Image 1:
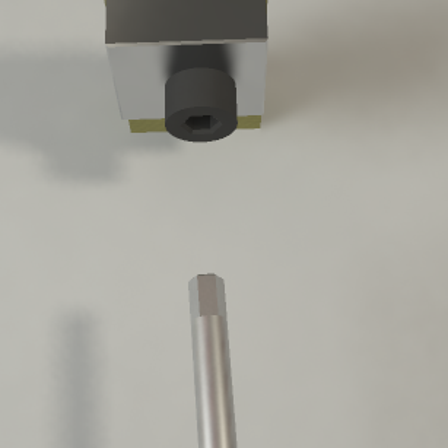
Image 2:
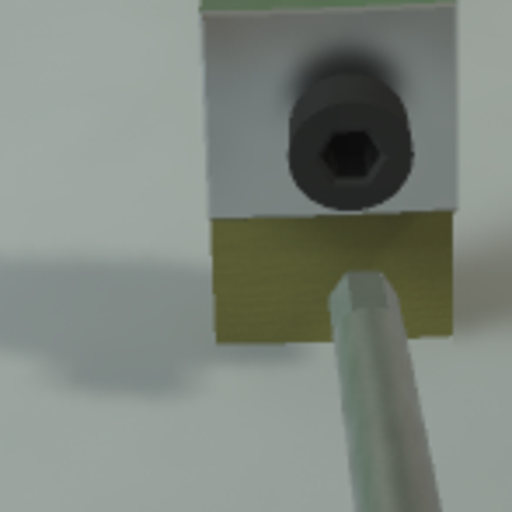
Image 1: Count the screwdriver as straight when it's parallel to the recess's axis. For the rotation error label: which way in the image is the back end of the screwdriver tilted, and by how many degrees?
Right, 2°
